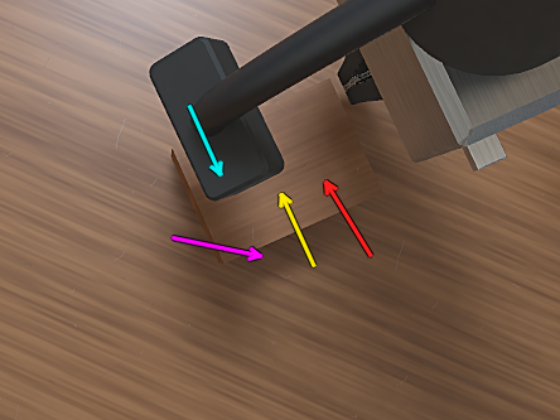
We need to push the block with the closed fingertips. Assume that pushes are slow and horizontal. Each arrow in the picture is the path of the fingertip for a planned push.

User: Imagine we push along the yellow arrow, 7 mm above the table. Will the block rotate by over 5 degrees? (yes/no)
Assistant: no
